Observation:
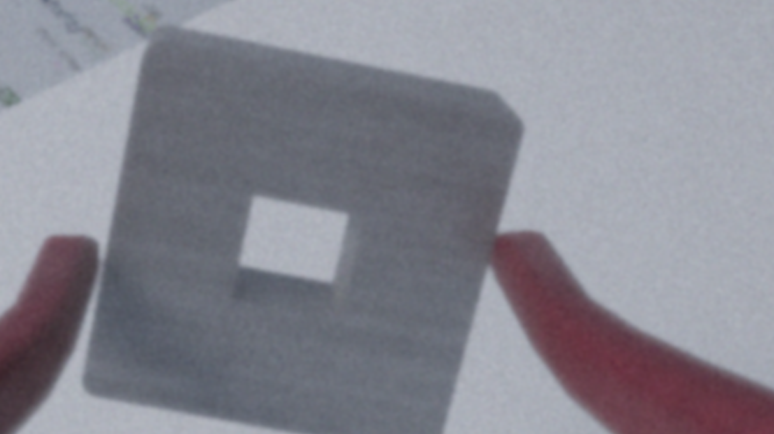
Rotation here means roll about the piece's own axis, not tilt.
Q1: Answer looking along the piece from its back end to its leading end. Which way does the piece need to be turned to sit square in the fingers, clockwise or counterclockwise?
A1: counterclockwise
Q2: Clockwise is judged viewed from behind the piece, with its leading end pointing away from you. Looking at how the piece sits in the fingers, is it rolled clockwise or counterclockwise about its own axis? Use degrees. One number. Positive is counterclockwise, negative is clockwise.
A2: -12
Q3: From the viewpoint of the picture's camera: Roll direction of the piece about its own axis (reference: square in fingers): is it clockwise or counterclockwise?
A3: clockwise
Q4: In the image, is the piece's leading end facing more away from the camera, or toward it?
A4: away
